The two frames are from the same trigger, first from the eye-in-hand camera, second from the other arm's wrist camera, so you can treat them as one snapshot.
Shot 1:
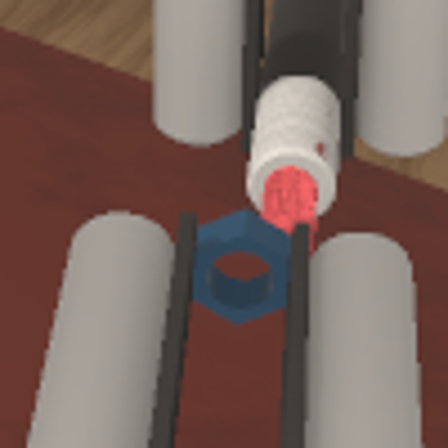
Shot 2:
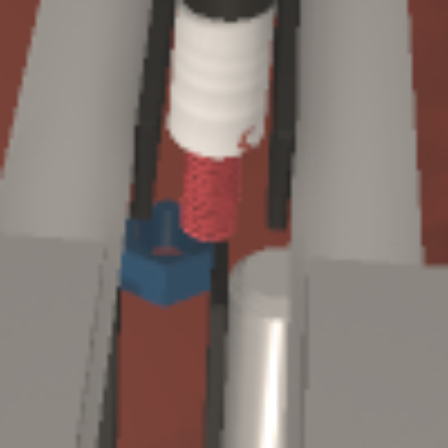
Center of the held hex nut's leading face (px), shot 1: [242, 251]
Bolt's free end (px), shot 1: [284, 247]
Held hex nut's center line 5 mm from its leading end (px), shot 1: [240, 279]
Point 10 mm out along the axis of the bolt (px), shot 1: [279, 303]
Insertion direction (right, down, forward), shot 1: [0.06, -0.41, 0.91]
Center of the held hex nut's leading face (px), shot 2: [166, 231]
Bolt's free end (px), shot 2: [208, 222]
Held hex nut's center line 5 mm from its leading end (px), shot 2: [165, 269]
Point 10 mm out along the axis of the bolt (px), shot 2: [202, 298]
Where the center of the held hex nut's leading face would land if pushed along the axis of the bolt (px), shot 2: [167, 220]
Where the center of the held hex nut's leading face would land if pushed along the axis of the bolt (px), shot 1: [243, 244]

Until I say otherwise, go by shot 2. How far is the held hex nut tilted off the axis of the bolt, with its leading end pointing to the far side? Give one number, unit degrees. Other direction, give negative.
0
